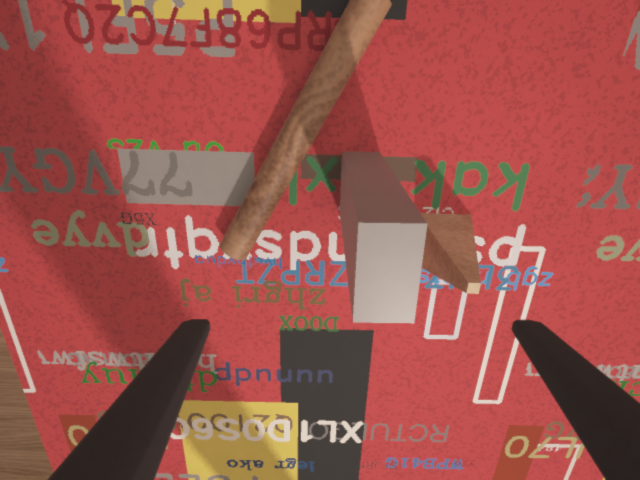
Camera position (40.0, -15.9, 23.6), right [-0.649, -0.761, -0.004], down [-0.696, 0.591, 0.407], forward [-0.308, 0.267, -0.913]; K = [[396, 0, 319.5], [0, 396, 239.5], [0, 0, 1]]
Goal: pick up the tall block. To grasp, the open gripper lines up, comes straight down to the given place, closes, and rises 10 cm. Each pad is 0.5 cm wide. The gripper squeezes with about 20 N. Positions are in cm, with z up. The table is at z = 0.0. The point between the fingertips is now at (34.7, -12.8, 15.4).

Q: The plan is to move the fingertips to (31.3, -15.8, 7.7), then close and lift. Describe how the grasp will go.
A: A finger hits the tall block on the way in.

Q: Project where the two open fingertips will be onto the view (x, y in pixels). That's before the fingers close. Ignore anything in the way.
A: (361, 231) and (535, 231)

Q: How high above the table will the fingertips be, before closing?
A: 7.7 cm

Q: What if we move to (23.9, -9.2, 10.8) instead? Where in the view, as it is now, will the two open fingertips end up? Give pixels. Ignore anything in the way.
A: (352, 453) and (515, 454)

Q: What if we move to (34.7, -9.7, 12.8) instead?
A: (166, 328) and (395, 329)

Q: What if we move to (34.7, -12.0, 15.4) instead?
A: (188, 342) and (483, 343)

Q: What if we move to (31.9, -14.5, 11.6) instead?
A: (331, 285) and (549, 285)
